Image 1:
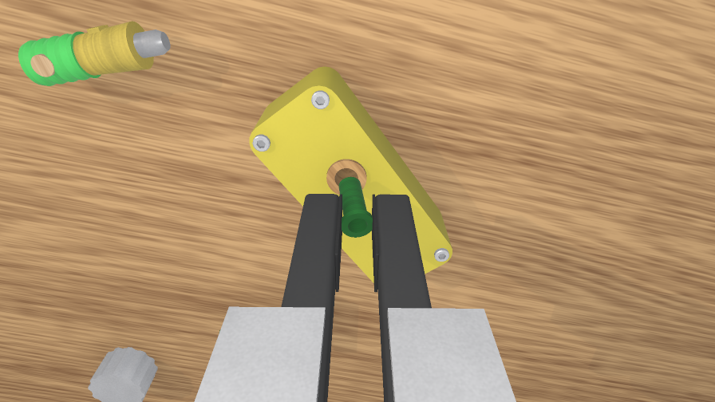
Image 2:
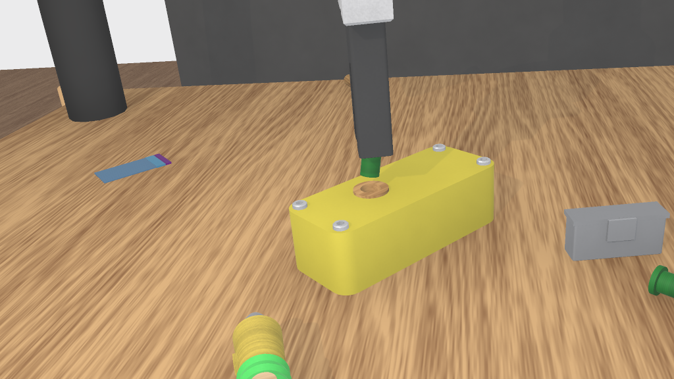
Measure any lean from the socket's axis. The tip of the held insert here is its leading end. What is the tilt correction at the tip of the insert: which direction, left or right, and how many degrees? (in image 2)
Right, 10°
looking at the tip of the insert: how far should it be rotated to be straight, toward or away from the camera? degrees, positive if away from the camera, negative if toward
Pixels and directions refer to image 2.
+9°
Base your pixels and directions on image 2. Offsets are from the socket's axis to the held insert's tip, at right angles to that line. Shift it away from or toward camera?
Toward
